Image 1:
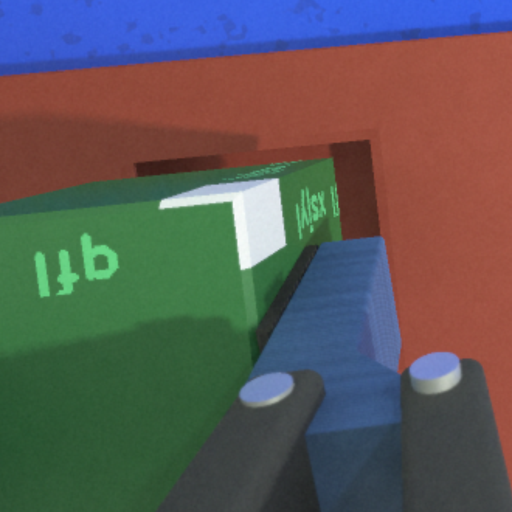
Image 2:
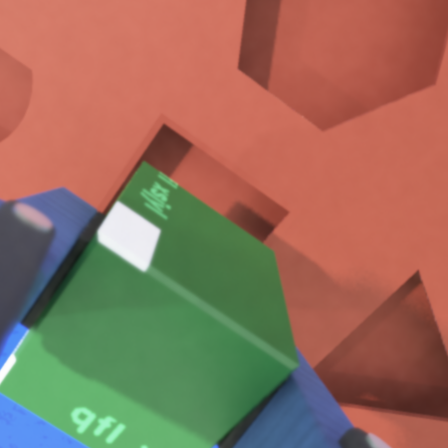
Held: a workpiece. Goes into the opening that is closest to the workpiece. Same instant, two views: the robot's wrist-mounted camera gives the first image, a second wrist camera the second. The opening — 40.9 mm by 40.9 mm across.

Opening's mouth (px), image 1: [265, 263]
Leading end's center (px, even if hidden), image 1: [230, 281]
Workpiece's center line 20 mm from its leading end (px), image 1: [174, 316]
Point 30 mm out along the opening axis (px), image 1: [197, 308]
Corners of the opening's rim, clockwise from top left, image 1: [131, 163], [368, 139], [393, 359], [160, 389]
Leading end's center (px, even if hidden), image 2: [165, 262]
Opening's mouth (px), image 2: [182, 227]
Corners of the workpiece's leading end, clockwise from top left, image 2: [145, 165], [268, 250], [182, 346], [70, 273]
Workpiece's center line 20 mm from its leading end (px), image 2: [153, 307]
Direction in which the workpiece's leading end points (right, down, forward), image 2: [0.13, -0.35, 0.93]
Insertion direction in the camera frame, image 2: [0.13, -0.35, 0.93]
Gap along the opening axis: 21 mm
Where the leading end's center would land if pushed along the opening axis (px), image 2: [174, 228]
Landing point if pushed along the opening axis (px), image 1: [273, 253]
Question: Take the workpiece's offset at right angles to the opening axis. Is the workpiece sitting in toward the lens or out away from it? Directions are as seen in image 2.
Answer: out
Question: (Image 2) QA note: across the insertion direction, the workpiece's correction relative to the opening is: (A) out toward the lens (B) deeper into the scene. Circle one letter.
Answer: A
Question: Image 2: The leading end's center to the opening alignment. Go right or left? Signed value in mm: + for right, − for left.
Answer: 2
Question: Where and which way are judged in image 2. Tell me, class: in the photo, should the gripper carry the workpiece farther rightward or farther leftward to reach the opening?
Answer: It should carry it farther rightward.
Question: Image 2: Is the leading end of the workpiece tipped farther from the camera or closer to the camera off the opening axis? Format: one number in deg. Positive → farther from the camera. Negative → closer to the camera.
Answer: 0
